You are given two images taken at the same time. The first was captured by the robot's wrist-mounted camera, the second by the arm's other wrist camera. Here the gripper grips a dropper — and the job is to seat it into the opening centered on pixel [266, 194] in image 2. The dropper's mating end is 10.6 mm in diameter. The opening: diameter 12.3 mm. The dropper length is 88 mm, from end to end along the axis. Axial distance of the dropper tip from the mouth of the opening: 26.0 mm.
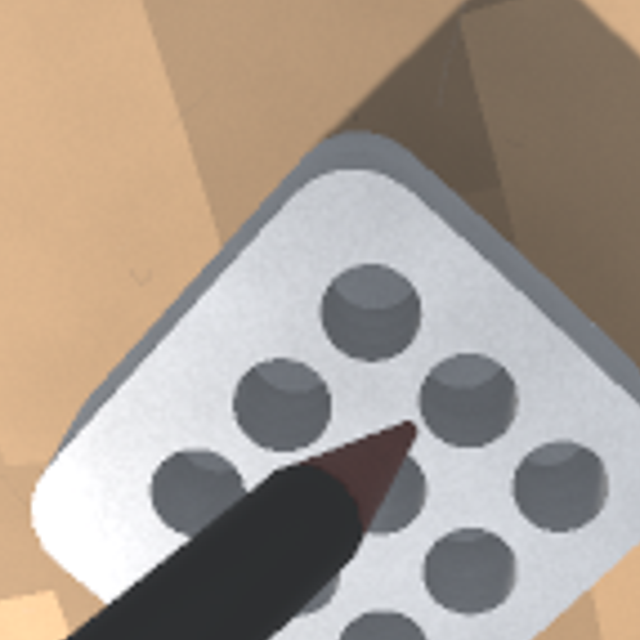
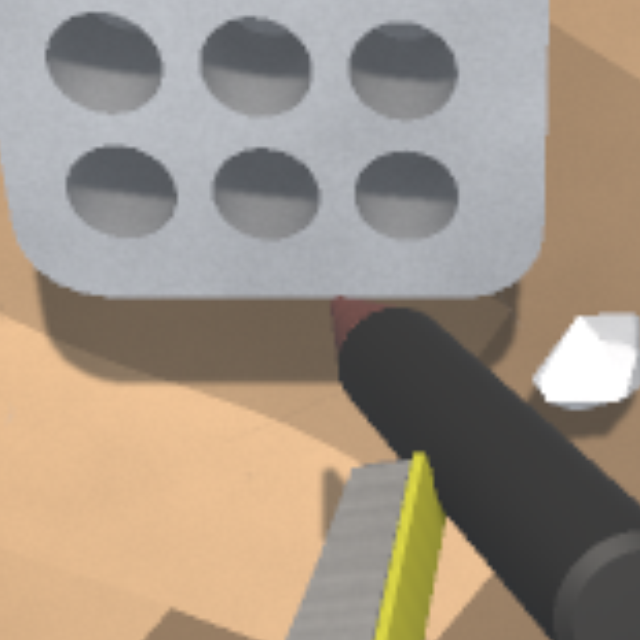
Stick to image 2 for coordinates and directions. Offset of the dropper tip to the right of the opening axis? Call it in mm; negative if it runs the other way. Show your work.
Tip at (339, 305), opening at (266, 194)
Gap along the axis ≈ 26.0 mm
Pushed straight in, it lands at (347, 190)
Its miss has a component of 80.0 px to the right
Scale that way ≈ 8.75 px/mm
Offset = 80.0 / 8.75 = 9.1 mm
Answer: 9.1
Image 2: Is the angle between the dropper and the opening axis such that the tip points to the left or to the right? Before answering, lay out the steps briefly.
Tip at (339, 305)
50 mm back along its center line: (472, 442)
If it were straight, that would be at (319, 610)
The difference has a component of 130.6 px to the right
At about 11.91 px/mm, that's 130.6 / 11.91 = 11.0 mm
Its tail end leans asin(11.0 / 50) = 13° that way, so its tip points to the left
Answer: left
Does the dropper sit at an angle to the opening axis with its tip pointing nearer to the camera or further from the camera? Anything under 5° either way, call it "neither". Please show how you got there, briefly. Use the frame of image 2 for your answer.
Tip at (339, 305)
50 mm back along its center line: (472, 442)
If it were straight, that would be at (319, 610)
The difference has a component of 150.2 px nearer to the camera
At about 9.06 px/mm, that's 150.2 / 9.06 = 16.6 mm
Its tail end leans asin(16.6 / 50) = 19° that way, so its tip points further from the camera
Answer: further
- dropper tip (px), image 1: (409, 430)
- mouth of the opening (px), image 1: (468, 401)
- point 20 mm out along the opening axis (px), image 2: (254, 282)
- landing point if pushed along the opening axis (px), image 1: (408, 355)
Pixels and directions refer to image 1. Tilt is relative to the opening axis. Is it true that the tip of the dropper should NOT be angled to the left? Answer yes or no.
no
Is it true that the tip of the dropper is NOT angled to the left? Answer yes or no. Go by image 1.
yes
